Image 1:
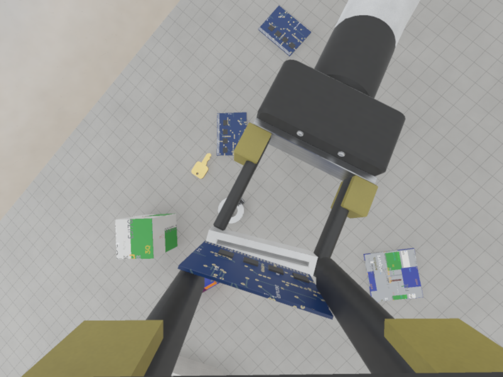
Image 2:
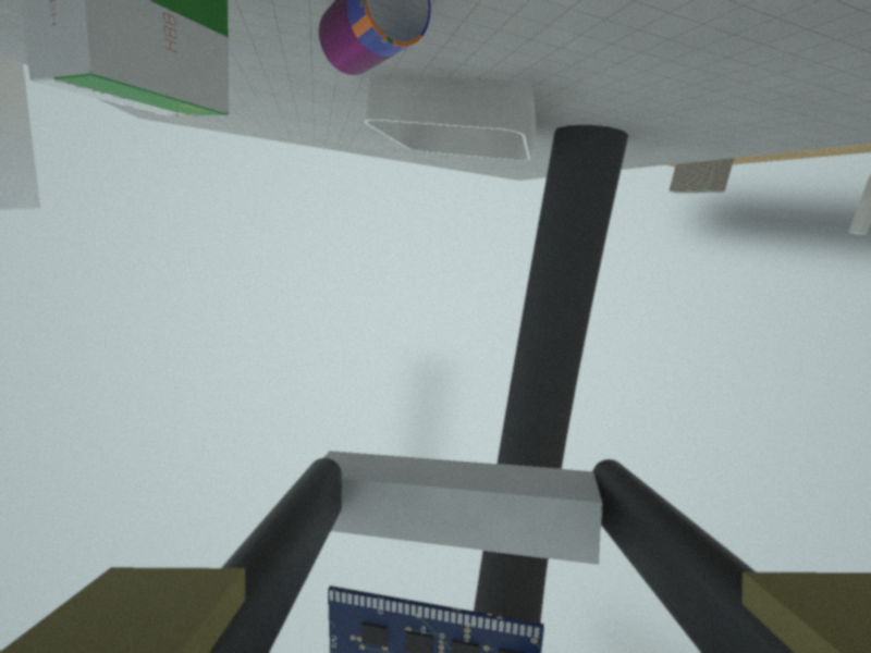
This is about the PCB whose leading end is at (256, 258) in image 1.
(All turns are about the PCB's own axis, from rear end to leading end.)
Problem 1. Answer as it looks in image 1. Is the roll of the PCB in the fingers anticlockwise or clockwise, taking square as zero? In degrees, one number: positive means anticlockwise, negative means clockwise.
-16.8
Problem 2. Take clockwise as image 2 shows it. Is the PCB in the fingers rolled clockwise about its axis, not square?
no
